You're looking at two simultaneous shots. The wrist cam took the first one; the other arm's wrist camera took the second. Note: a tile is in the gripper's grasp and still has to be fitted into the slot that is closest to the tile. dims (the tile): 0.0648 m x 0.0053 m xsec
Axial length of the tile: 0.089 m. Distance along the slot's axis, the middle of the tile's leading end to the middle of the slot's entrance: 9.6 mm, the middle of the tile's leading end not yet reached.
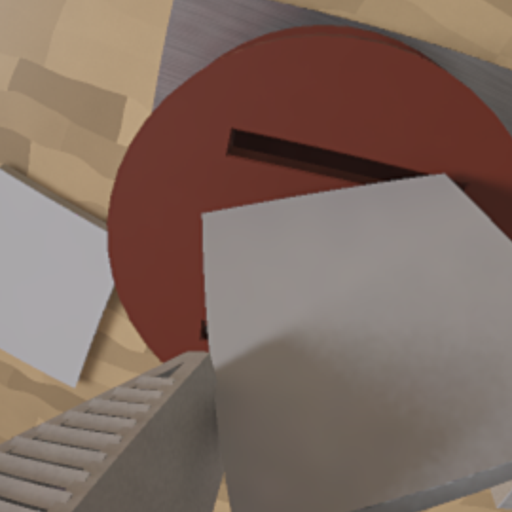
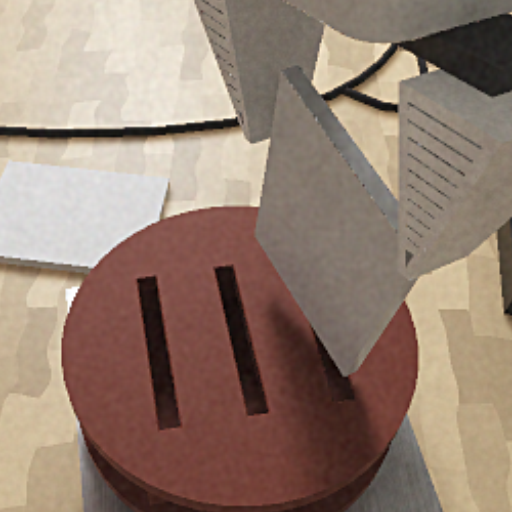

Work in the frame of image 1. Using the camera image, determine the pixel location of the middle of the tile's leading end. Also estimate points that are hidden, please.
(327, 200)
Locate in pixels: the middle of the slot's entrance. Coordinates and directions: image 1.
(350, 168)
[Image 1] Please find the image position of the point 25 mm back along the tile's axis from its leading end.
(351, 248)
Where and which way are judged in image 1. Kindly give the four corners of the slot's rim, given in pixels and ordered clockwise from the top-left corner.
(232, 129), (467, 184), (459, 207), (227, 155)
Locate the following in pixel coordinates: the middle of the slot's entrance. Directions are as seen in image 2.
(320, 323)
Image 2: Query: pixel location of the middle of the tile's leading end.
(303, 300)
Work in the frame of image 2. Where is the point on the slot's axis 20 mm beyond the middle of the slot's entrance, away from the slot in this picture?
(327, 291)
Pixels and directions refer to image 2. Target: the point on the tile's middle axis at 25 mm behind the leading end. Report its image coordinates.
(314, 270)
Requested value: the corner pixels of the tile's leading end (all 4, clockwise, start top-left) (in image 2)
(254, 235), (266, 230), (356, 371), (344, 377)
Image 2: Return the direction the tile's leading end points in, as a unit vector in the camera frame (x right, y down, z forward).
[-0.02, 0.37, 0.93]
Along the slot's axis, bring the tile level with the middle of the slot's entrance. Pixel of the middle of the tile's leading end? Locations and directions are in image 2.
(301, 315)
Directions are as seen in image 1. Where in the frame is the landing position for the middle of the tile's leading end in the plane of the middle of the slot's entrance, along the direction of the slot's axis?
(327, 187)
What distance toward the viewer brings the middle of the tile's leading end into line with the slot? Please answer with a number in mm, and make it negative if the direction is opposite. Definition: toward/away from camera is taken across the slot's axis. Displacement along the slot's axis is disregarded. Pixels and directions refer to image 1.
4.8
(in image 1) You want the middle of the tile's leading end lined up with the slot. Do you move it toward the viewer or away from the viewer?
toward
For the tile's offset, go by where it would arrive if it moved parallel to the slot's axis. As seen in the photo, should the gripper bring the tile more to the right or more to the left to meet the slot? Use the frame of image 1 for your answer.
It should bring it more to the right.
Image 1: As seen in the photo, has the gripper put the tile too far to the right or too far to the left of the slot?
It has put it too far to the left.
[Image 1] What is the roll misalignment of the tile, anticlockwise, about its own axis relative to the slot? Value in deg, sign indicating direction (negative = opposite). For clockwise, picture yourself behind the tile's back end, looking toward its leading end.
18.4
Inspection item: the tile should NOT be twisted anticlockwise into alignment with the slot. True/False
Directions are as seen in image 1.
True
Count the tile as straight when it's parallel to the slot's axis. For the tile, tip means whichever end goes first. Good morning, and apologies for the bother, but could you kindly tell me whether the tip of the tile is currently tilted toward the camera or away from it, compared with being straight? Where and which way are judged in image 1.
Toward
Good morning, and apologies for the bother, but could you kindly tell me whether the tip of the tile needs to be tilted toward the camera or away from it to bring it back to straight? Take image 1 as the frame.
Away
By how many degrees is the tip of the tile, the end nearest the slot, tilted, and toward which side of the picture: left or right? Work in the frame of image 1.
11.4° to the left
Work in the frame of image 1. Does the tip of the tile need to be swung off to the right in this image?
Yes.
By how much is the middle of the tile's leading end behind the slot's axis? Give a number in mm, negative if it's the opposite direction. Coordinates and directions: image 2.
1.7
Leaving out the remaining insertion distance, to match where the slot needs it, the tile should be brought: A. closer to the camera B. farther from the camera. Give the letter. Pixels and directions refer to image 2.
A
